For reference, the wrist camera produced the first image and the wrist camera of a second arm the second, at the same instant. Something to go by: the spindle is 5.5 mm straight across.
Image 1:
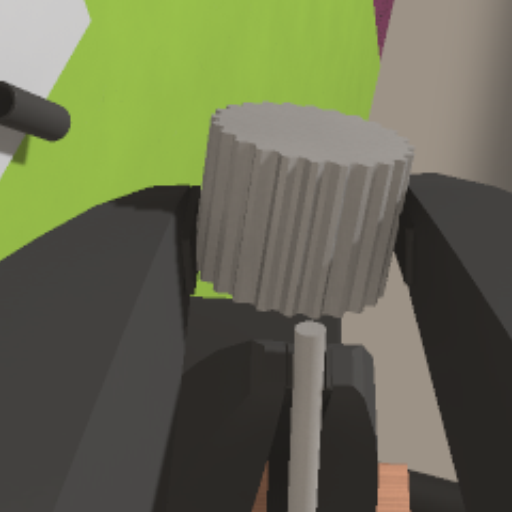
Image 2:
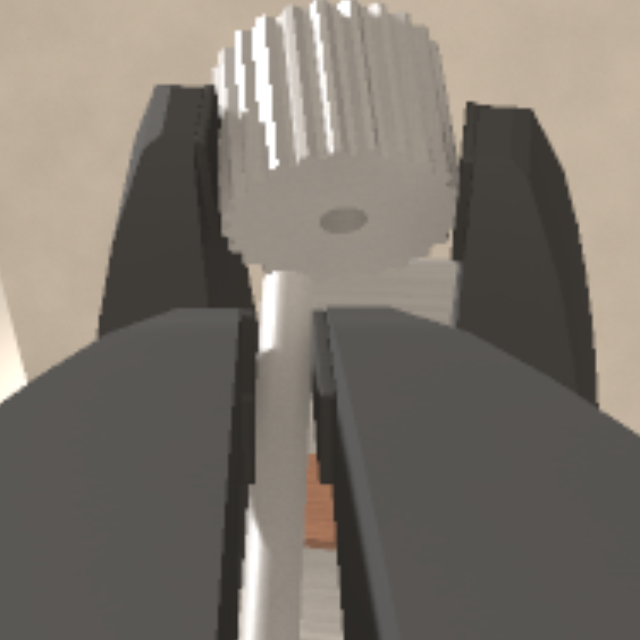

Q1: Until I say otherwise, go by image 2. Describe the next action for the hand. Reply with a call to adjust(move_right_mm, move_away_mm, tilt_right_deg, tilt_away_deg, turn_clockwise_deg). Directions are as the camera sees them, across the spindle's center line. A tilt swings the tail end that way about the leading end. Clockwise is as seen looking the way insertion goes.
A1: adjust(-5.7, -17.1, 7, 0, 0)
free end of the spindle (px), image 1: (310, 328)
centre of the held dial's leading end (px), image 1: (288, 271)
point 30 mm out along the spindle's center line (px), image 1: (318, 167)
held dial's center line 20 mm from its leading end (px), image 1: (310, 145)
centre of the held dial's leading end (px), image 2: (343, 220)
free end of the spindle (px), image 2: (288, 284)
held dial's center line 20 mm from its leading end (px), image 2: (327, 89)
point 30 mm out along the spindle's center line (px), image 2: (301, 58)
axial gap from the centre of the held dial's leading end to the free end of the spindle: 1.92 cm
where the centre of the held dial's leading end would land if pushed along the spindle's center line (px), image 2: (338, 361)
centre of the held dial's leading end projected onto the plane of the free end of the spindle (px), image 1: (284, 381)
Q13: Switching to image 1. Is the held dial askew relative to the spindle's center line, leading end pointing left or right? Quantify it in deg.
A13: left, 7 degrees
